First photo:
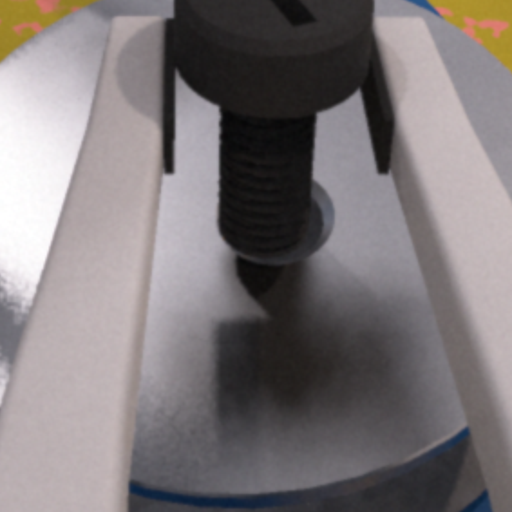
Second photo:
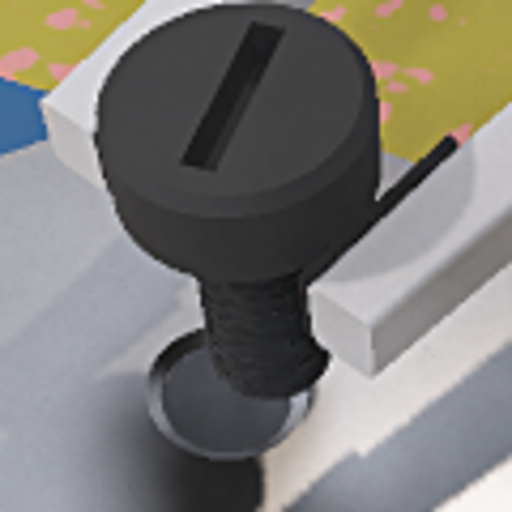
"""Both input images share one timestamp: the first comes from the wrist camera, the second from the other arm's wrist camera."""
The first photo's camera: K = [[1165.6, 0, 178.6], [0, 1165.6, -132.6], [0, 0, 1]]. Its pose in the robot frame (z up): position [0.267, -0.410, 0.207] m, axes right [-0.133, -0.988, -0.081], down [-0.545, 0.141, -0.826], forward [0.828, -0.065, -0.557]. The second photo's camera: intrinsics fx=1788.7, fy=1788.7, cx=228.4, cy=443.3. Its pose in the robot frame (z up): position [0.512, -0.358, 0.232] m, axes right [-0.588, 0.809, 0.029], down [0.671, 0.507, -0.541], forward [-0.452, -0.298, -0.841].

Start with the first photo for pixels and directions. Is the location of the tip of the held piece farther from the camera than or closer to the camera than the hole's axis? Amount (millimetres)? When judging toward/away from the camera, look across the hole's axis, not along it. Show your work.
The first photo: bottom at [263, 226], hole at [274, 214]
The second photo: bottom at [273, 352], hole at [226, 390]
Let g be the gap along the axis, d the offset away from the first photo's camera, and s the offset to the right in the first photo
s ≈ -2.1 mm
In the first photo it looks -1.8 mm out along the axis: 0.63 g + 0.77 d + 0.01 s = -1.8
In the second photo it looks 5.2 mm out along the axis: 0.57 g - 0.61 d + 0.55 s = 5.2
Solving: g = 4.6 mm, d = -6.1 mm
Final answer: Closer, 6.1 mm

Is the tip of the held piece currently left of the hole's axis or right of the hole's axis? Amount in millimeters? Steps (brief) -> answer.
Bottom at [263, 226], hole at [274, 214]
Gap along the axis ≈ 4.6 mm
Pushed straight in, it lands at [264, 243]
Its miss has a component of 12.1 px left
Scale that way ≈ 5.74 px/mm
Offset = 12.1 / 5.74 = 2.1 mm
Final answer: Left, 2.1 mm

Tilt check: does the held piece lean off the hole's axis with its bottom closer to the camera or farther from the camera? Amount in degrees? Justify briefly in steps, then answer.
If it were straight, the held piece would be seen about 39° from end-on
It's seen about 45° from end-on
Its upper end leans 45 - 39 = 6° farther from the camera, so its bottom points closer to the camera
Final answer: Closer, 6°

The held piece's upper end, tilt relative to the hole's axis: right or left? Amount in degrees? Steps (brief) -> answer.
Bottom at [263, 226]
30 mm back along its center line: [269, 85]
If it were straight, that would be at [255, 100]
The difference has a component of 15.1 px right
At about 6.37 px/mm, that's 15.1 / 6.37 = 2.4 mm
Its upper end leans asin(2.4 / 30) = 5° that way, so its bottom points left
Final answer: Right, 5°
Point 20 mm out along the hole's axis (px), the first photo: [270, 135]
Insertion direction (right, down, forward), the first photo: [0.08, 0.83, 0.56]
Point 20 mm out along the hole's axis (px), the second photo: [231, 296]
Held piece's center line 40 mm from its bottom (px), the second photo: [242, 148]
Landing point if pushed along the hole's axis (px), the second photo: [271, 372]

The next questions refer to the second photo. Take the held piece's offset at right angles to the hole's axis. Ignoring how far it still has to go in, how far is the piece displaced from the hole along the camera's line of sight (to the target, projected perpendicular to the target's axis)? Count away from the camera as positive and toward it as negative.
+3.3 mm

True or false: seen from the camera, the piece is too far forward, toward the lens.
False
